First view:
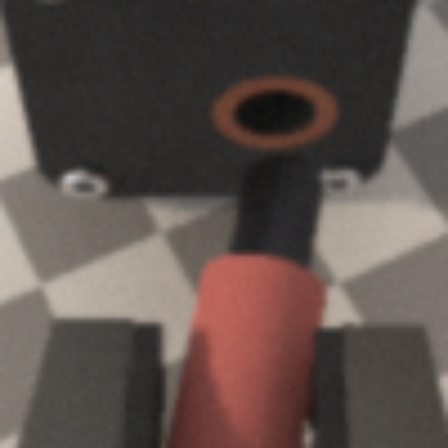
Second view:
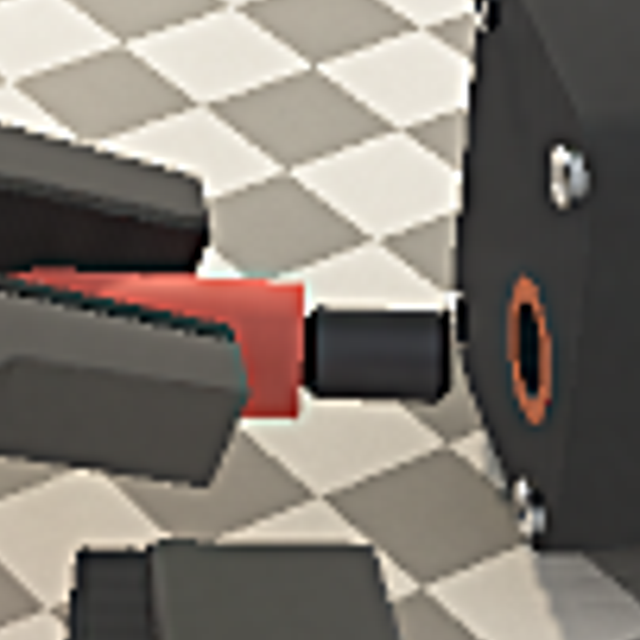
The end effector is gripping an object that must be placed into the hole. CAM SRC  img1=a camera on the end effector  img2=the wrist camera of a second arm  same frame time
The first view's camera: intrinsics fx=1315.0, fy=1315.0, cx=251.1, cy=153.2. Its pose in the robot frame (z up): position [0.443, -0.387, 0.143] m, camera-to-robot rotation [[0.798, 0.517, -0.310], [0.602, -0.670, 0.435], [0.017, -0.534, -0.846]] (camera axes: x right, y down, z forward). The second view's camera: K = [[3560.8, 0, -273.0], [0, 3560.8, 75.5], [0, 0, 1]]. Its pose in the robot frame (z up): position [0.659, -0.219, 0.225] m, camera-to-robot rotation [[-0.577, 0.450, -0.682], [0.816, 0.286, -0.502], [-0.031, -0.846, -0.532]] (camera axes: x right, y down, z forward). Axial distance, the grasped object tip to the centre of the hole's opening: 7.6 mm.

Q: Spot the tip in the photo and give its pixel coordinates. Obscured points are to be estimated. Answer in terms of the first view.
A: (286, 170)

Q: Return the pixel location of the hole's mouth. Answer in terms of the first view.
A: (275, 113)

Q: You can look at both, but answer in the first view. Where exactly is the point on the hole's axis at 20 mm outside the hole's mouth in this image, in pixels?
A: (282, 274)

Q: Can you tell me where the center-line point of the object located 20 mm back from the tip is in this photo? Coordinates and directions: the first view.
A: (255, 338)

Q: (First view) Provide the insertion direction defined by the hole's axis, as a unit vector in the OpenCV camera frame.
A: [-0.03, -0.85, 0.53]

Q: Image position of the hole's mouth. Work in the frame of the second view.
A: (529, 349)

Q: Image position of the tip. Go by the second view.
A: (452, 358)

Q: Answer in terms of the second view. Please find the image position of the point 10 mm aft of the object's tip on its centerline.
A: (344, 353)

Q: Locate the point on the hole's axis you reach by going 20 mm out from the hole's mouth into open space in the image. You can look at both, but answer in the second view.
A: (319, 362)

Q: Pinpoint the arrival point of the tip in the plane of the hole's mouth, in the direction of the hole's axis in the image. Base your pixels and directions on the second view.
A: (532, 353)

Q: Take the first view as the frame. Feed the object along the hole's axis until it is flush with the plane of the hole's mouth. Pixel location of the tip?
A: (283, 112)

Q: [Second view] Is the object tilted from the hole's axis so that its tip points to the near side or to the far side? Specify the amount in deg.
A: 9.5° to the near side

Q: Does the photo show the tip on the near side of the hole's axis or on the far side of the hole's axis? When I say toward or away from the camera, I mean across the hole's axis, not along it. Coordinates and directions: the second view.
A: near side

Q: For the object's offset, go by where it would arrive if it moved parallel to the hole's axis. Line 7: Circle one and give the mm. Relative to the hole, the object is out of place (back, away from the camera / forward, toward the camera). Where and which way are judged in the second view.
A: Forward, toward the camera, 0.9 mm

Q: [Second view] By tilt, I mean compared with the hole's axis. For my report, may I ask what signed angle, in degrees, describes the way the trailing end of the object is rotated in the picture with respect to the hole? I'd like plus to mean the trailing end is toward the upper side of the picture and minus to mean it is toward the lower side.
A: +6.6°

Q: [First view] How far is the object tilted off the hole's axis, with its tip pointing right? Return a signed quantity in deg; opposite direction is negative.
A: +11.5

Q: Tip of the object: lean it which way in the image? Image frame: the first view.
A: Left
